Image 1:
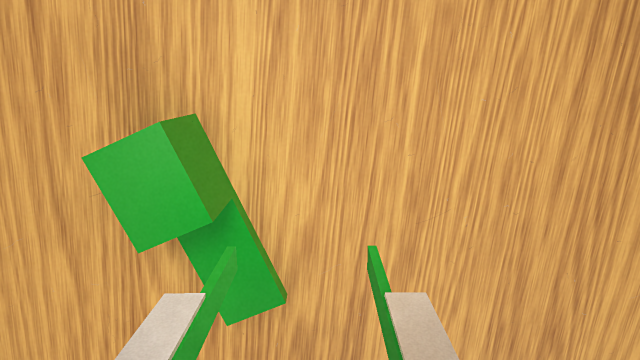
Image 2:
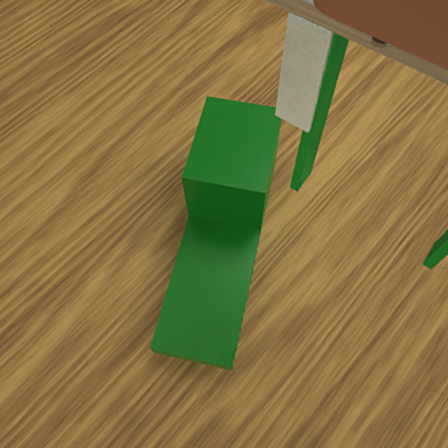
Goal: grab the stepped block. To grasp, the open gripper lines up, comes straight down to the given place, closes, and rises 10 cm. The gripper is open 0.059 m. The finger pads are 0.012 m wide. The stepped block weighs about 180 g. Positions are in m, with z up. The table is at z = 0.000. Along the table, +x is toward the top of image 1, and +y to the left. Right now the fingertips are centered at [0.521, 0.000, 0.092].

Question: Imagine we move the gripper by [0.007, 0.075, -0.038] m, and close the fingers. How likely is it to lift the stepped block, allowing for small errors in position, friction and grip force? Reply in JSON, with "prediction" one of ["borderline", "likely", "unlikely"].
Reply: {"prediction": "borderline"}

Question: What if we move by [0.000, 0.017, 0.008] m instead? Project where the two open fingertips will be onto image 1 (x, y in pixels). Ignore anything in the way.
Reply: [193, 265] and [329, 264]

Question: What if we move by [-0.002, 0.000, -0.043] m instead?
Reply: [253, 227] and [358, 227]

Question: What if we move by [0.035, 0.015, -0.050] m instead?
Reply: [227, 161] and [332, 160]
